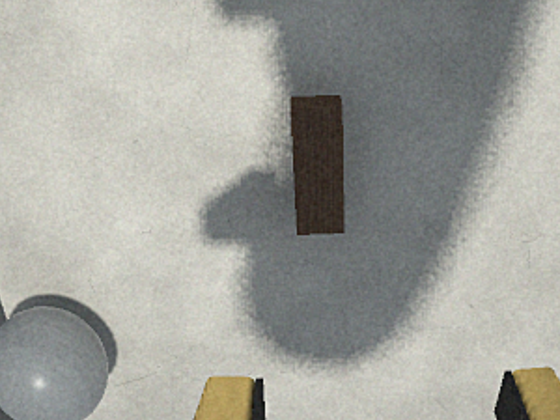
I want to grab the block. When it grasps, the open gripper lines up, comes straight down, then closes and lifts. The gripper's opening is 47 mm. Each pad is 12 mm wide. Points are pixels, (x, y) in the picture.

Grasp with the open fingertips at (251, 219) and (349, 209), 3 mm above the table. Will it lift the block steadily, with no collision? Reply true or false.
true
